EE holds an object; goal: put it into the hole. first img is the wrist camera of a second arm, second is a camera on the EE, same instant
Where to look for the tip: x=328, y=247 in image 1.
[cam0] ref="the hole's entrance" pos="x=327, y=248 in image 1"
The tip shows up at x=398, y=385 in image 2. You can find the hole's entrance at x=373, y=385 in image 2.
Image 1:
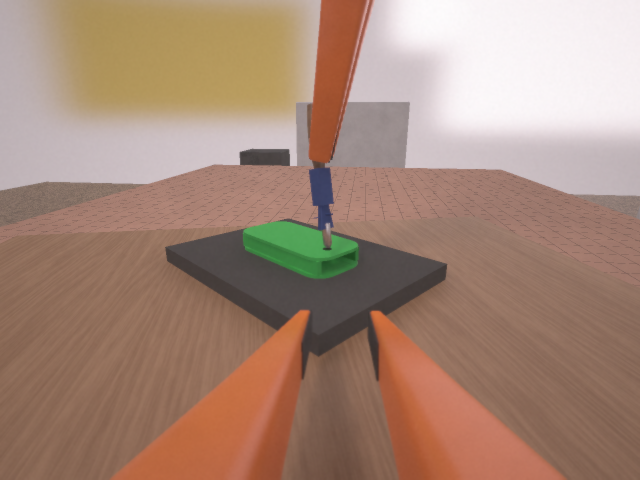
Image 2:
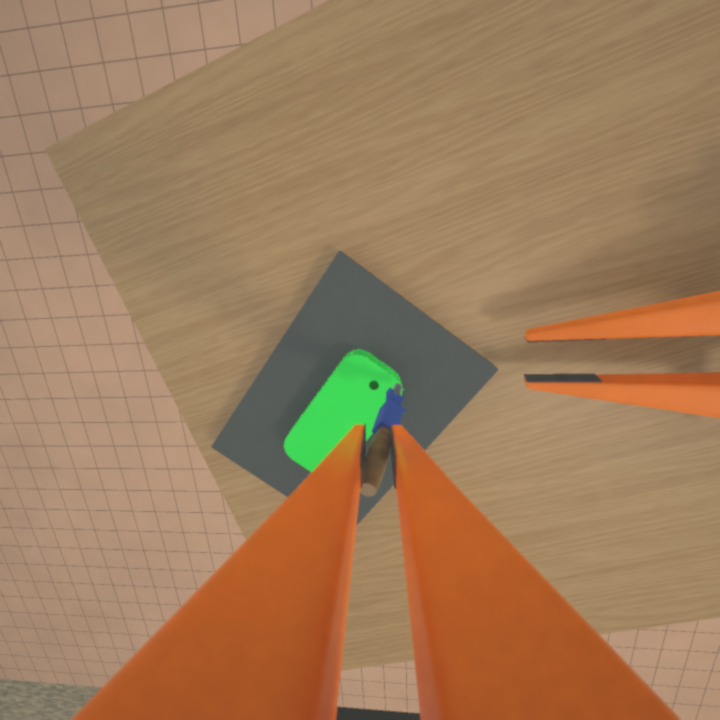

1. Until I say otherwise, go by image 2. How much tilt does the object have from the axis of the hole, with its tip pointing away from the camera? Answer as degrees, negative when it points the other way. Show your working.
Tip at x=398, y=385
50 mm back along its center line: x=382, y=439
If it were straight, that would be at x=400, y=426
The difference has a component of 15.4 px farther from the camera
At about 2.13 px/mm, that's 15.4 / 2.13 = 7.2 mm
Its tail end leans asin(7.2 / 50) = 8° that way, so its tip points closer to the camera
So: -8
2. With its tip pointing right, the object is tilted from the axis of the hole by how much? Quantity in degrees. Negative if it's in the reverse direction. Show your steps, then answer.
Tip at x=398, y=385
50 mm back along its center line: x=382, y=439
If it were straight, that would be at x=400, y=426
The difference has a component of 17.3 px left
At about 2.38 px/mm, that's 17.3 / 2.38 = 7.3 mm
Its tail end leans asin(7.3 / 50) = 8° that way, so its tip points right
So: 8
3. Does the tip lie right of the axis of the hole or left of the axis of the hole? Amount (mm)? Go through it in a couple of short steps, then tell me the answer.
Tip at x=398, y=385, hole at x=373, y=385
Gap along the axis ≈ 5.9 mm
Pushed straight in, it lands at x=397, y=381
Its miss has a component of 23.7 px right
Scale that way ≈ 1.72 px/mm
Offset = 23.7 / 1.72 = 13.8 mm
So: Right, 13.8 mm
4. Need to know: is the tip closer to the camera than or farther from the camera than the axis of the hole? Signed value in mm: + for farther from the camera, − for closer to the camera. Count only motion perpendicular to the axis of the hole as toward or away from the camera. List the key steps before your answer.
Image 2: tip at x=398, y=385, hole at x=373, y=385
Image 1: tip at x=328, y=247, hole at x=327, y=248
Let g be the gap along the axis, d the offset away from image 2's camera, and s the offset to the right in image 2
s ≈ 13.8 mm
In image 2 it looks -2.0 mm out along the axis: 0.35 g + 0.93 d - 0.1 s = -2.0
In image 1 it looks 0.8 mm out along the axis: 0.94 g + 0.06 d - 0.33 s = 0.8
Solving: g = 5.9 mm, d = -2.9 mm
So: -2.9
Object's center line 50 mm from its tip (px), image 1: x=318, y=158
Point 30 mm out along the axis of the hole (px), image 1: x=327, y=200
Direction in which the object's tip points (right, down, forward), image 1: [0.11, 0.98, 0.15]
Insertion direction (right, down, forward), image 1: [0.00, 0.95, 0.31]
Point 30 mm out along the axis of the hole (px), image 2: x=370, y=406
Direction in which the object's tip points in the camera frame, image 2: [0.24, -0.40, 0.89]
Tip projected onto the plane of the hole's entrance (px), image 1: x=327, y=257
